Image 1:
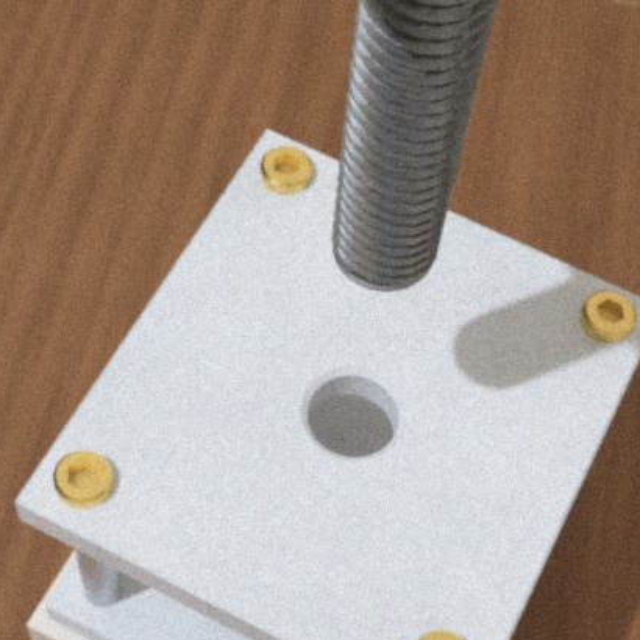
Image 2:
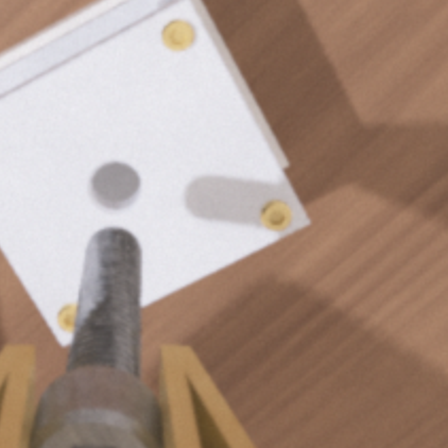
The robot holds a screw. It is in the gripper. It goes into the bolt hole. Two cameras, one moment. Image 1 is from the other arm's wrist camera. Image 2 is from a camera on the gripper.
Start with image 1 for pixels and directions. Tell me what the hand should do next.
Move the screw 0.0007 m right. Then slide it straight in.
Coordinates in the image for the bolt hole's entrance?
[353, 412]
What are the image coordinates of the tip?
[383, 249]
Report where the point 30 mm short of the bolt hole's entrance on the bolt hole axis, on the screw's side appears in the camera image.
[387, 264]
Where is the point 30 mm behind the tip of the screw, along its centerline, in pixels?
[423, 17]
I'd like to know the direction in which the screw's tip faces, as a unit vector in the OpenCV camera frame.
[-0.02, 0.42, 0.91]
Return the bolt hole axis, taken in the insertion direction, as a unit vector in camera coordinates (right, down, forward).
[-0.05, 0.43, 0.90]
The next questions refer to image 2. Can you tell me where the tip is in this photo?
[114, 251]
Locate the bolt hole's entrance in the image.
[116, 187]
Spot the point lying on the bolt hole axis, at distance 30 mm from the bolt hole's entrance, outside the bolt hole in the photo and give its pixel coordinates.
[116, 248]
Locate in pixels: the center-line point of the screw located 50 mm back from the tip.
[98, 431]
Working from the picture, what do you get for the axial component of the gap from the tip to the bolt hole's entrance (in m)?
0.0323 m
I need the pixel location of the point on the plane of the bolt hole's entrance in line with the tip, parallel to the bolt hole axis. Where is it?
[114, 185]
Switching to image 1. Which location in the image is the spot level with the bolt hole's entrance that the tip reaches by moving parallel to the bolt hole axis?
[347, 411]
